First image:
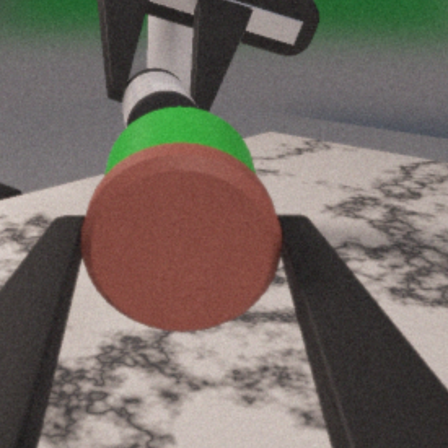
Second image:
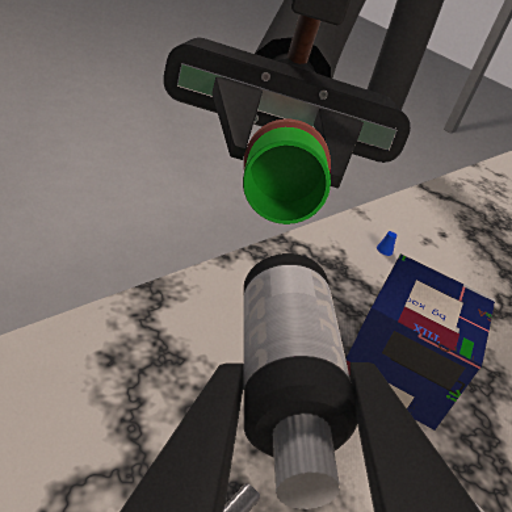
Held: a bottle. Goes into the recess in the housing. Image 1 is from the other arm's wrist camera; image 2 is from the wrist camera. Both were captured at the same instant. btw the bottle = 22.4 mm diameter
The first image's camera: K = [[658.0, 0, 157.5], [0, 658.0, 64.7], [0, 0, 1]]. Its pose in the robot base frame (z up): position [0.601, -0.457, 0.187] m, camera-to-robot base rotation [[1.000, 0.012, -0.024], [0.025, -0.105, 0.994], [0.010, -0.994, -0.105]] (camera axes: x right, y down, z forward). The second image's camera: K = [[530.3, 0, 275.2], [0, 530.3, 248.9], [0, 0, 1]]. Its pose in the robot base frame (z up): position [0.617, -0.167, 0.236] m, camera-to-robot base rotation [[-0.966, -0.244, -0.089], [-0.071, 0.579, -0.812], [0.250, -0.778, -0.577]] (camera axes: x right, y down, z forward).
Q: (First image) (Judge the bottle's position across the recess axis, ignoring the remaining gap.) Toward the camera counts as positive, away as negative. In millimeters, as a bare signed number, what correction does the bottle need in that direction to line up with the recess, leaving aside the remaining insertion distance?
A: 11

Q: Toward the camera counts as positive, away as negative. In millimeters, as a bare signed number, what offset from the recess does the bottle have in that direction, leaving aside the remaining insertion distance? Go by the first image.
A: -11

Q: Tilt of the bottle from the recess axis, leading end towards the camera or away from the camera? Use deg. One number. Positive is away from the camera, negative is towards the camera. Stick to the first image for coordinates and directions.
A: -7

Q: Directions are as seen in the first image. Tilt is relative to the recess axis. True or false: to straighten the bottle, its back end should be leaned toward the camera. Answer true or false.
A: true

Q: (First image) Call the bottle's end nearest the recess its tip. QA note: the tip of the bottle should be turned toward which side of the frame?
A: Left

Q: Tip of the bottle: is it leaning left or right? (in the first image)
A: Right.
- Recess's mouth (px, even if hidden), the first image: (180, 176)
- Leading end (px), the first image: (167, 134)
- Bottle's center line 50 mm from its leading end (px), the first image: (153, 96)
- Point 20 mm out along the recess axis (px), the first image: (179, 138)
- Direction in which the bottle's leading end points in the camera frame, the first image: [0.09, 0.16, -0.98]
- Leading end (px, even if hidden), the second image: (285, 283)
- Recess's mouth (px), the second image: (286, 184)
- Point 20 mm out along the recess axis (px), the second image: (286, 205)
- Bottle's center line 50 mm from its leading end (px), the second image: (303, 446)
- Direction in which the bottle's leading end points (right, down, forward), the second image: [-0.05, -0.56, 0.83]
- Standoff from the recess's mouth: 49 mm
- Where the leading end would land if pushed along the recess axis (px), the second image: (286, 215)
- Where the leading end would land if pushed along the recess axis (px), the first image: (164, 223)
